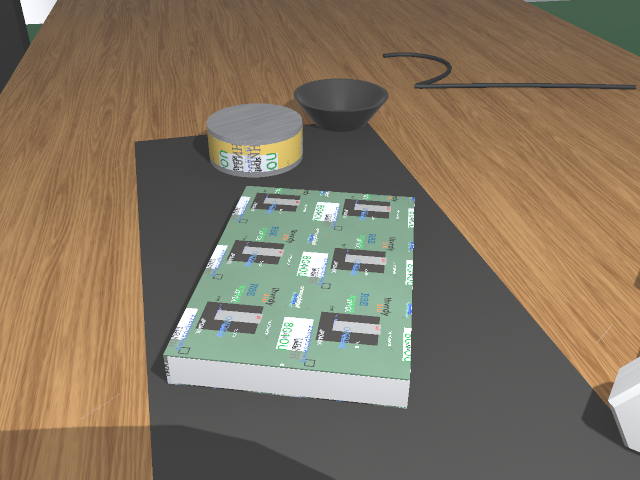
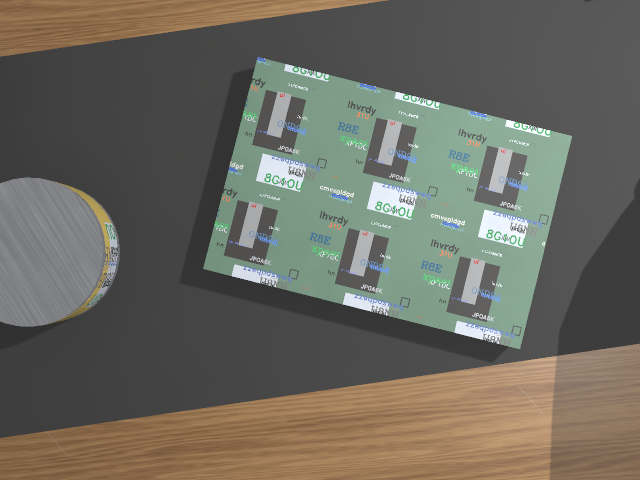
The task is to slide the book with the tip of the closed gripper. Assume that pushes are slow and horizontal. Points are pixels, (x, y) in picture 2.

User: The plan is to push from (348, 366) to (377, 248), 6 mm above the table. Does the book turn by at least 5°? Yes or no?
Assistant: No
